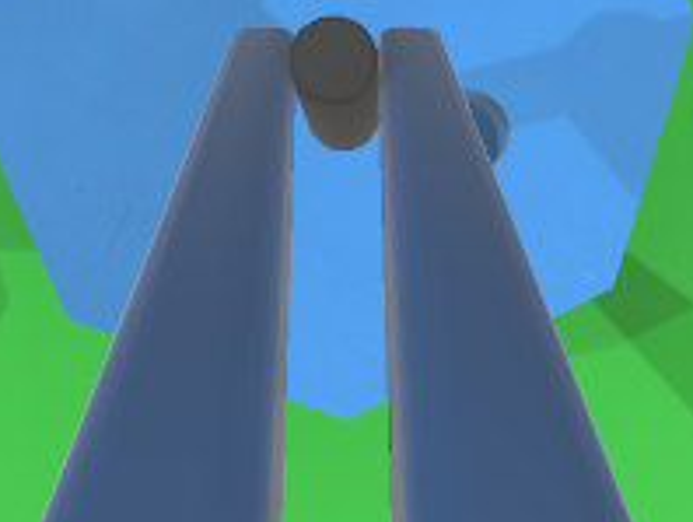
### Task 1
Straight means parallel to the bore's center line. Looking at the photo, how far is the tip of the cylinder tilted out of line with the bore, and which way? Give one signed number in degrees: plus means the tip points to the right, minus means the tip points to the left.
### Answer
2.0°

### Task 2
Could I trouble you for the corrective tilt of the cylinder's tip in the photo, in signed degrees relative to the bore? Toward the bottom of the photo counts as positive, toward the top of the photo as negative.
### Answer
-1.7°

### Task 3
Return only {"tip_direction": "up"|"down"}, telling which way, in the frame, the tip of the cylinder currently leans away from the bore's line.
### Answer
{"tip_direction": "down"}

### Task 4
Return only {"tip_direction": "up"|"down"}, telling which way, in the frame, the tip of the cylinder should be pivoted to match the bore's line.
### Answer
{"tip_direction": "up"}

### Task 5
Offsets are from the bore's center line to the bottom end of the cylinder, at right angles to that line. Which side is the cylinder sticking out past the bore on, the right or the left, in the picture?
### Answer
left
